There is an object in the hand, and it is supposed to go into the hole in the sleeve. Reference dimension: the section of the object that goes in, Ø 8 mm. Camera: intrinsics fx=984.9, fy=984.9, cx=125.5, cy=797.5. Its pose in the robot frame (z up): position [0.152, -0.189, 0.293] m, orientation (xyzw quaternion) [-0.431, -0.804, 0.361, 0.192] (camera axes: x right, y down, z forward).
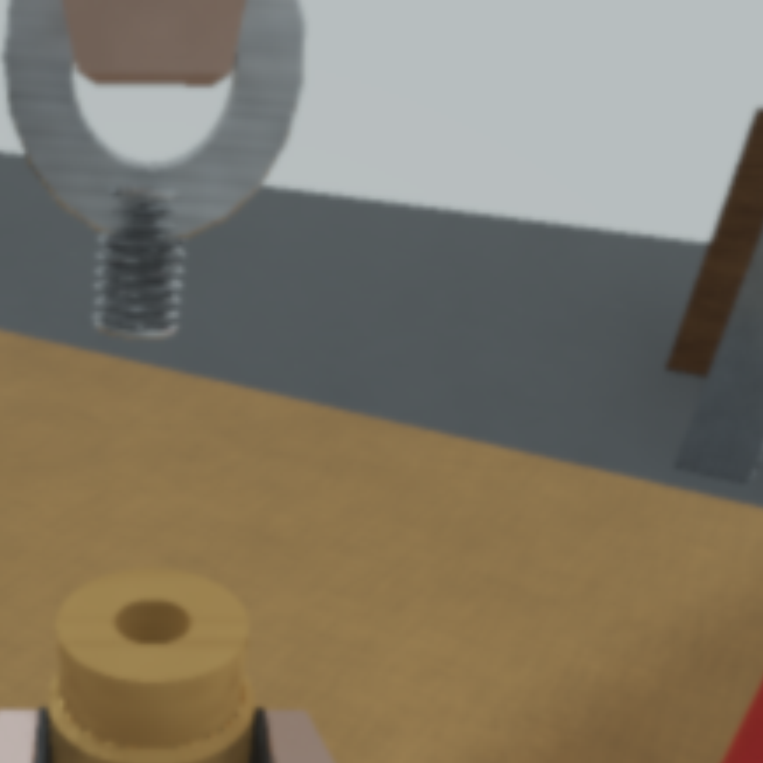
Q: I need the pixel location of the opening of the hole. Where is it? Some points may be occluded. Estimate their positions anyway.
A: (152, 621)
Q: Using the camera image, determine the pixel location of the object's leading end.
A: (135, 328)
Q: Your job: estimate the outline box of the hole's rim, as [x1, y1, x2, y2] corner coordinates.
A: [114, 599, 191, 644]
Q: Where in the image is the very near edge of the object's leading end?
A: (135, 338)
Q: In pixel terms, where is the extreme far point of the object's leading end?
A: (135, 317)
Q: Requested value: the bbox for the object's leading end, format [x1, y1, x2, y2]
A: [94, 317, 176, 339]
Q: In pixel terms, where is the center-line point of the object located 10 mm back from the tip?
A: (144, 204)
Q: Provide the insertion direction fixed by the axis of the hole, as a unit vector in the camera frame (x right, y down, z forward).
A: [0.01, 0.70, 0.71]
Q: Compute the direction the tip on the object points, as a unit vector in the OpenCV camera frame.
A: [-0.07, 0.78, 0.63]
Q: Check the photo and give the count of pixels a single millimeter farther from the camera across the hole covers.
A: 5.4
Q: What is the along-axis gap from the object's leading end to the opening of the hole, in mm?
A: 27.6
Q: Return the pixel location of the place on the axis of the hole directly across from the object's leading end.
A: (157, 361)
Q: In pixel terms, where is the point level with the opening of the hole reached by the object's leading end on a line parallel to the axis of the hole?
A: (134, 581)
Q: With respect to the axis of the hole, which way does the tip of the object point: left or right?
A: Left
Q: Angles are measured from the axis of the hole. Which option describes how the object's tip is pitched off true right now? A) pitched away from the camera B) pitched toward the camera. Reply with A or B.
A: B
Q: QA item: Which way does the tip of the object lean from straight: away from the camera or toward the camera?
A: The tip leans 6.7° toward the camera.
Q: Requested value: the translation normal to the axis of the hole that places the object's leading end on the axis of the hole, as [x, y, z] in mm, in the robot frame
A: [5.4, 5.8, -0.5]
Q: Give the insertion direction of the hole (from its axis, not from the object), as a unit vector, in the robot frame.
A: [-0.06, -0.03, -1.00]
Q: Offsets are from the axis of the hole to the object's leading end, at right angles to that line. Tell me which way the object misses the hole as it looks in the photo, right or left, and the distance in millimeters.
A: Left, 2.0 millimeters
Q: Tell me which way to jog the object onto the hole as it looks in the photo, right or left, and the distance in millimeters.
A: Right, 2.0 millimeters
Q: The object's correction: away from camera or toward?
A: Toward the camera.
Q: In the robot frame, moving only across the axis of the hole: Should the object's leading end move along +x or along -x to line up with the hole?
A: +x
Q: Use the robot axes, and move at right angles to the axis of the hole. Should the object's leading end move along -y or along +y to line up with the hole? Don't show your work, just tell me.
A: +y
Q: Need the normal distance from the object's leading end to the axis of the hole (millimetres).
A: 8.0
